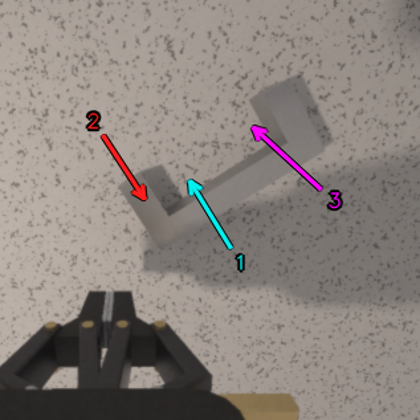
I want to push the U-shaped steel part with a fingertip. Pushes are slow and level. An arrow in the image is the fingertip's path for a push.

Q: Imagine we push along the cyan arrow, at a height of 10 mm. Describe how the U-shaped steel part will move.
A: It slides, and turns clockwise by about 30° (seen from above).
